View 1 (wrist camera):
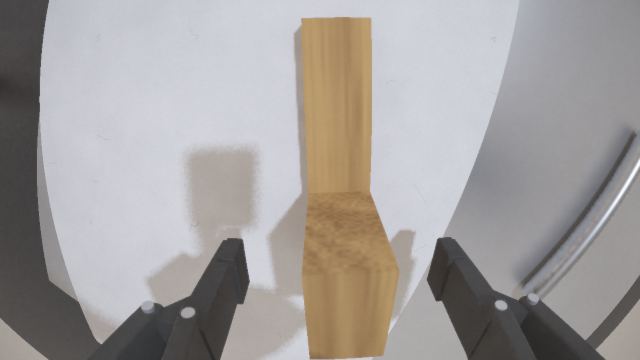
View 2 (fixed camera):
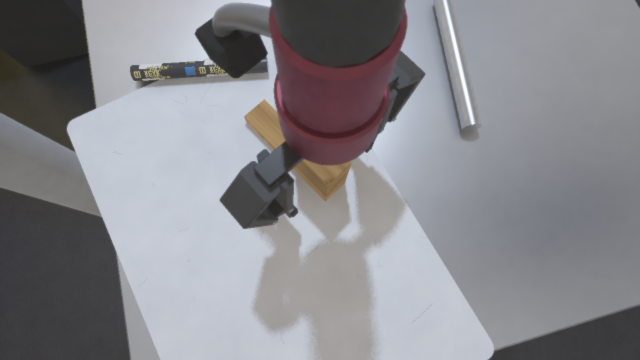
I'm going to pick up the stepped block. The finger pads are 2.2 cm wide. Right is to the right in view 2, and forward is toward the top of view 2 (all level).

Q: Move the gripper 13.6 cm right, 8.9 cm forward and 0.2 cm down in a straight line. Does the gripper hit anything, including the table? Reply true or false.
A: true
